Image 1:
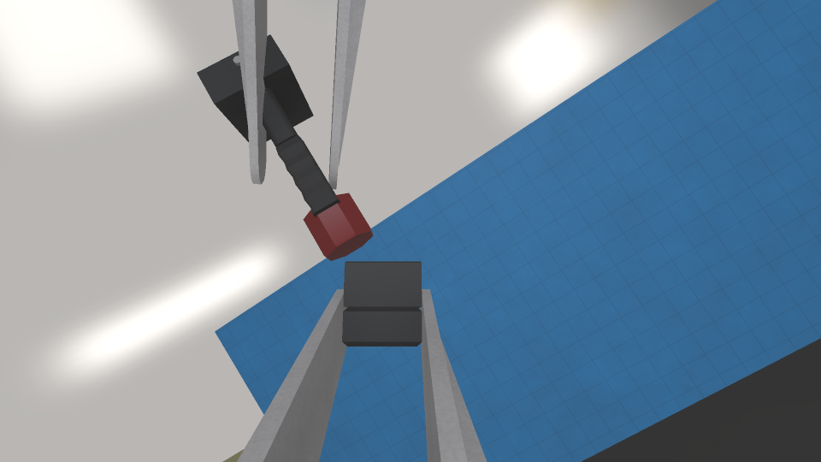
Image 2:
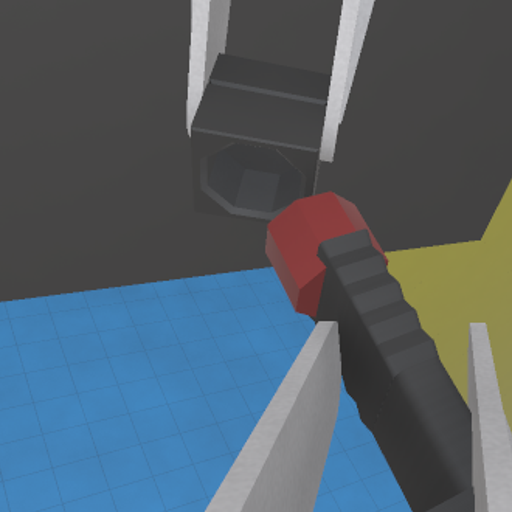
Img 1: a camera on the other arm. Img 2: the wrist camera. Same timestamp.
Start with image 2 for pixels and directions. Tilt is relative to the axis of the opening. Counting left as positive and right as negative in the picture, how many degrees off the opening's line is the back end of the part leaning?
-32°
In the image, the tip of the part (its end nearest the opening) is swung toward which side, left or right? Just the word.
left
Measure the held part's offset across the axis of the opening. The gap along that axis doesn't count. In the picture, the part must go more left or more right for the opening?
More left
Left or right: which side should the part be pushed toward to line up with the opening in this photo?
left
